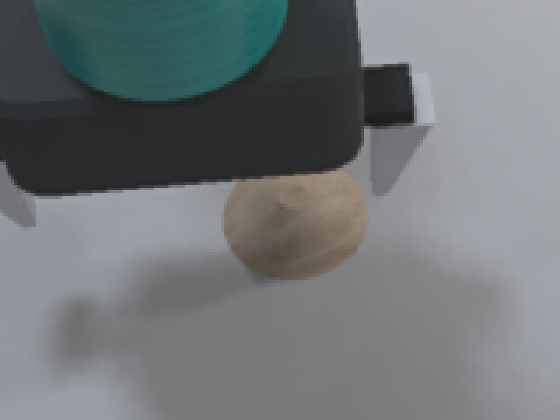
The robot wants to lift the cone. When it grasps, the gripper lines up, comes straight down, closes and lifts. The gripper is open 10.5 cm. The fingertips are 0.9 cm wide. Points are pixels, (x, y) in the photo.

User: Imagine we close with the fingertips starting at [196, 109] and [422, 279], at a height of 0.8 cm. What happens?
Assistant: It slips out of the fingers as they lift.
